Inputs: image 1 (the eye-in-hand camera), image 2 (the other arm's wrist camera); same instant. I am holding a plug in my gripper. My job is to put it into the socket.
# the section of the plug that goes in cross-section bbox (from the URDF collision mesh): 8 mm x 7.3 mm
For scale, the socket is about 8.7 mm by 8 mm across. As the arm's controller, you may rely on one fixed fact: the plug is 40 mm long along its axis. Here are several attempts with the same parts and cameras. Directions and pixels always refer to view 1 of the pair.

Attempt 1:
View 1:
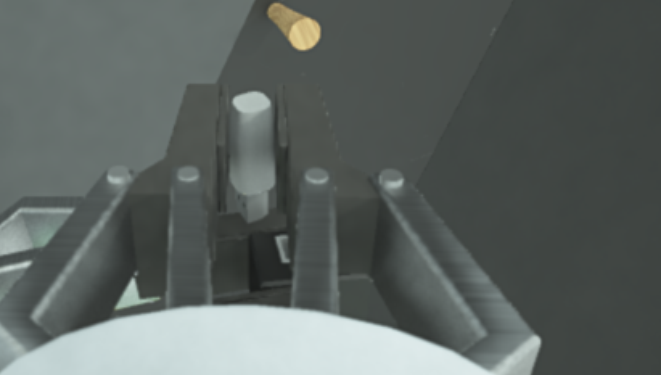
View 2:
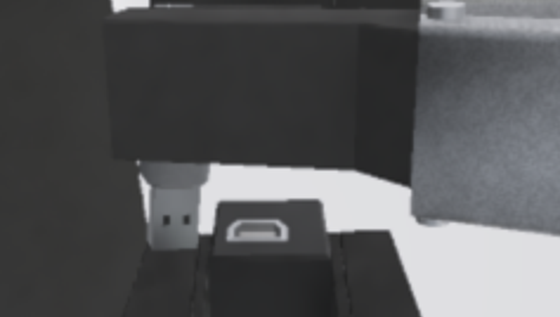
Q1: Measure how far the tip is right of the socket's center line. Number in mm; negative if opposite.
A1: -13
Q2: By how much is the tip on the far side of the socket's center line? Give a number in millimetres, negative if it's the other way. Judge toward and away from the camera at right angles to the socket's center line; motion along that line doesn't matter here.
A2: 13
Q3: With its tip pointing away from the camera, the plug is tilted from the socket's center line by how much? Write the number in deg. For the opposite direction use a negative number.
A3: 6
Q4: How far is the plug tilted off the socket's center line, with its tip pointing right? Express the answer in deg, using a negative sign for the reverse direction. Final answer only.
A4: 0
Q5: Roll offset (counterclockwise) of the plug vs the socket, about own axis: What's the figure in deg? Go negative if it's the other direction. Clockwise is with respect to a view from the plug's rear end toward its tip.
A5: 17
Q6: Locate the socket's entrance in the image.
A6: (296, 247)
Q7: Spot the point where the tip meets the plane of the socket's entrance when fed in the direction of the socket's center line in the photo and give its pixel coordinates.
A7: (252, 216)

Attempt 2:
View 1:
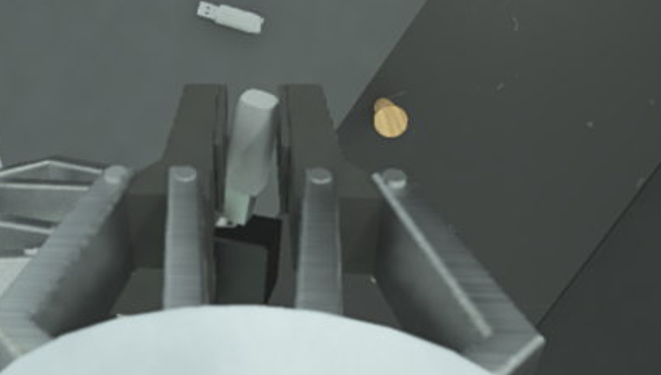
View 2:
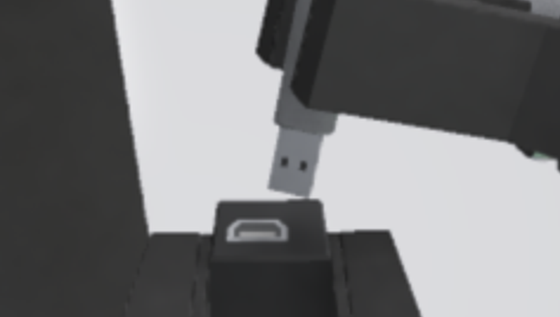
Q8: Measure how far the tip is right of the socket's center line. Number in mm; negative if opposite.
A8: 5
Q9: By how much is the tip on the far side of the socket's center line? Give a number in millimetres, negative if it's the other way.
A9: -8
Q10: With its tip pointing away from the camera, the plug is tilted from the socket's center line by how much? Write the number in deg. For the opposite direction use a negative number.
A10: 14
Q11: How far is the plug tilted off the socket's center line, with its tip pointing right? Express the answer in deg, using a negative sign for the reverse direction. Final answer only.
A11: -5
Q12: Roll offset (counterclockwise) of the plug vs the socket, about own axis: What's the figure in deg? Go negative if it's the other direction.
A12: -10
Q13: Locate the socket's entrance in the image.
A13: (222, 219)
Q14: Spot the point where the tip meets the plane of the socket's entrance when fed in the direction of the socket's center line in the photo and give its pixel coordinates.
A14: (236, 231)

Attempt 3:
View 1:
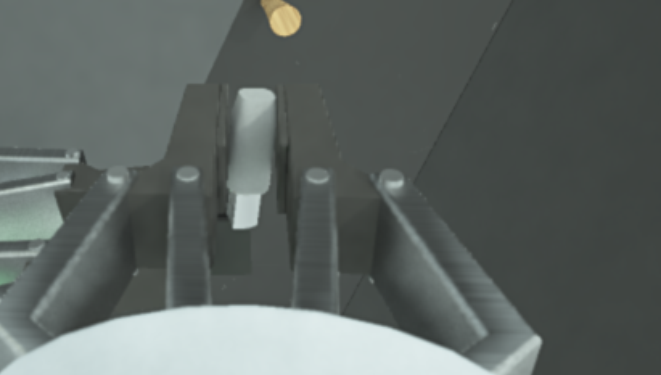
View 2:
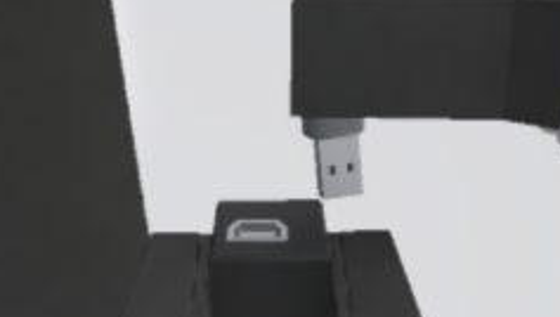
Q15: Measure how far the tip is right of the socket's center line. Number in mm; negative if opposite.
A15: 14
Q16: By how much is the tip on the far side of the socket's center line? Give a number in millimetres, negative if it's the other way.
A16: -17
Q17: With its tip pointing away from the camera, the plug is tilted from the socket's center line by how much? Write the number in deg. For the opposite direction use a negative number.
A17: -5
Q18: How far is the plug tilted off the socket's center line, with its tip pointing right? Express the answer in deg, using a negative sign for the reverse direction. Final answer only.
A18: -8
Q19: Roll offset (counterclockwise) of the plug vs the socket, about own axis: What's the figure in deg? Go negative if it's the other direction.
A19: 13
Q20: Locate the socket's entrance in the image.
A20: (193, 194)
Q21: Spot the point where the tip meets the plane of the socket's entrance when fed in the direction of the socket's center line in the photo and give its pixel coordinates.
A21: (242, 225)

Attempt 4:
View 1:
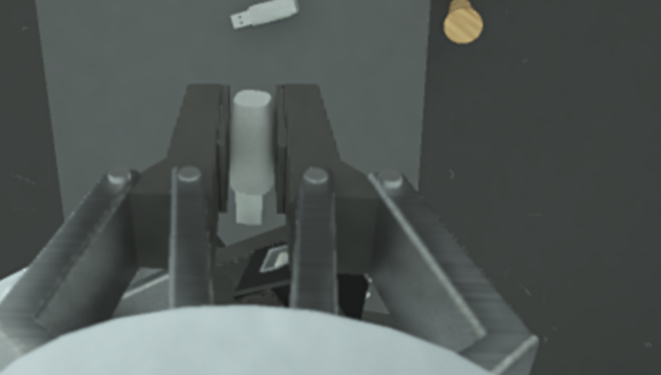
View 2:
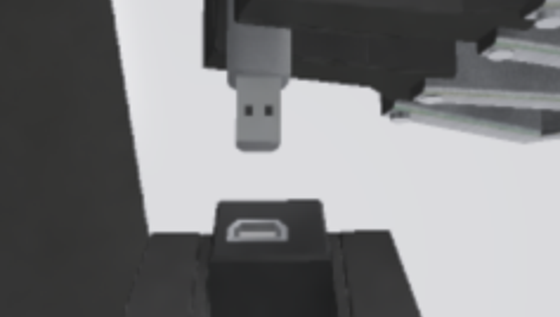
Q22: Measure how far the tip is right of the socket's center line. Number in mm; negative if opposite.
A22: 0
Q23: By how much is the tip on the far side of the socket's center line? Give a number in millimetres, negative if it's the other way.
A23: 0
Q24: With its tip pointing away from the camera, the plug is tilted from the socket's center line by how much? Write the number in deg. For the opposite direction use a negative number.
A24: 20
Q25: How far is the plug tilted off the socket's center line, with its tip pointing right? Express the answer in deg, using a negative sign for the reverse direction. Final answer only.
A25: -25
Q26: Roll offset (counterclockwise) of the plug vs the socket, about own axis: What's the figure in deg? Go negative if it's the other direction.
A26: 2
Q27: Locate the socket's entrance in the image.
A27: (278, 257)
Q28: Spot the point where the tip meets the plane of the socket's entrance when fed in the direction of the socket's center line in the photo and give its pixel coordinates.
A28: (278, 258)

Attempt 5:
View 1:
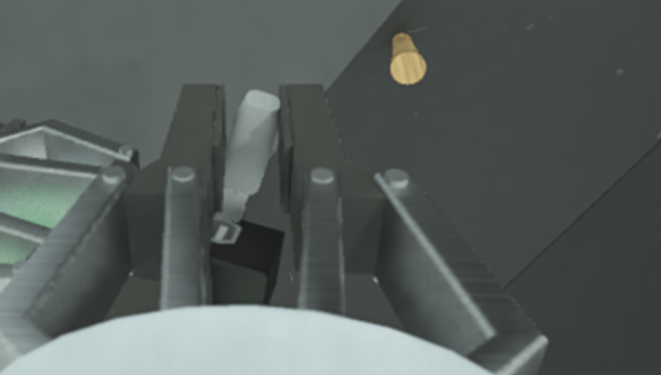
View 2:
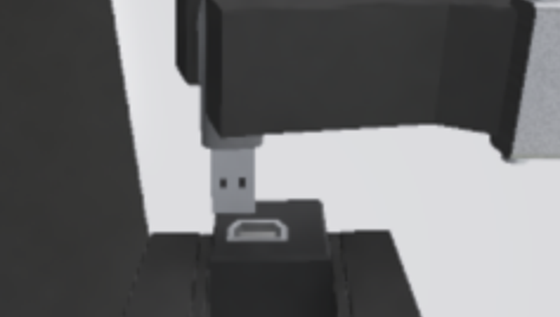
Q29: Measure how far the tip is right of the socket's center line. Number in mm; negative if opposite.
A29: 2
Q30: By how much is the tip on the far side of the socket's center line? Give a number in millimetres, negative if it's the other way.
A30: 4
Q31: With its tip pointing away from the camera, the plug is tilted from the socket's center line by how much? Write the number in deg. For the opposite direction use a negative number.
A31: 2
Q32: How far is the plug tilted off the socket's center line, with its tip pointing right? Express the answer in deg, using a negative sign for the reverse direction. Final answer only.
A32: -8
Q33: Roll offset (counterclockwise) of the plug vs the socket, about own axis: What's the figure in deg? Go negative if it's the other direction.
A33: 3
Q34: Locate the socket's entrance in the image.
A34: (221, 230)
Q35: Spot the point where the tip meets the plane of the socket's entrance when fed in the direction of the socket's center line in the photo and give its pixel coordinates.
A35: (228, 222)
